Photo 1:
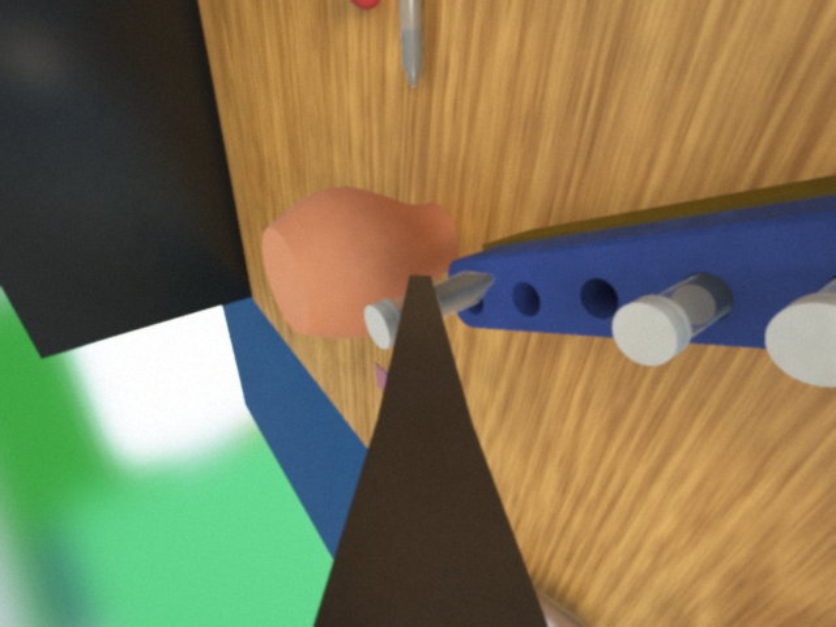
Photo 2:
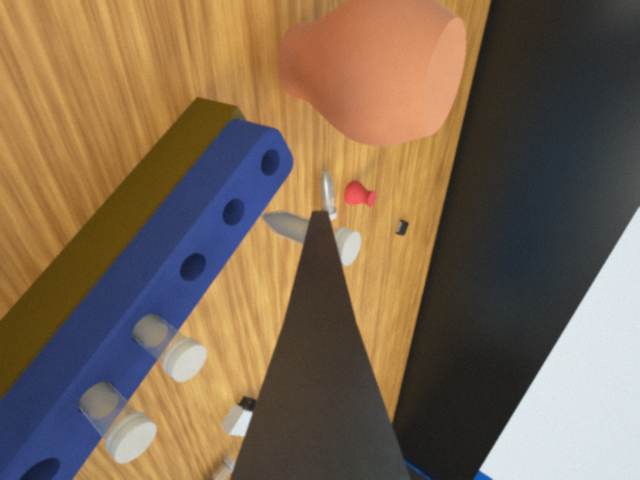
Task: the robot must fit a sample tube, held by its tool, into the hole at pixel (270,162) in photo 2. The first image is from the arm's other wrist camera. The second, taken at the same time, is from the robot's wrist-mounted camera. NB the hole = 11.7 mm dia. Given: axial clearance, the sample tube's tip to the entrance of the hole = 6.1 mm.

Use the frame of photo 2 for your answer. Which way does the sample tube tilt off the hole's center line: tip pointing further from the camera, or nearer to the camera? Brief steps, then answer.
Tip at [263, 216]
30 mm back along its center line: [320, 237]
If it were straight, that would be at [321, 240]
The difference has a component of 1.2 px nearer to the camera
At about 1.29 px/mm, that's 1.2 / 1.29 = 0.9 mm
Its tail end leans asin(0.9 / 30) = 2° that way, so its tip points further from the camera
So: further
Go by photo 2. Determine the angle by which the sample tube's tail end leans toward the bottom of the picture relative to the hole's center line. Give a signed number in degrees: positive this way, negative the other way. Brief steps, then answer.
Tip at [263, 216]
30 mm back along its center line: [320, 237]
If it were straight, that would be at [321, 240]
The difference has a component of 3.2 px toward the top of the picture
At about 2.63 px/mm, that's 3.2 / 2.63 = 1.2 mm
Its tail end leans asin(1.2 / 30) = 2° that way, so its tip points toward the bottom of the picture
So: -2
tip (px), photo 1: [492, 277]
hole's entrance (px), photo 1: [472, 299]
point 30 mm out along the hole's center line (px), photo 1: [405, 326]
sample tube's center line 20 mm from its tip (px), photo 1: [443, 298]
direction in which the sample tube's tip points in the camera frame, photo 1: [0.80, -0.35, 0.48]
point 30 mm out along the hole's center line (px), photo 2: [328, 181]
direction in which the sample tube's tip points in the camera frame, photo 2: [-0.80, -0.30, 0.51]
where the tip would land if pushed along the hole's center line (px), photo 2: [253, 211]
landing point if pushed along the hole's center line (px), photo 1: [505, 272]
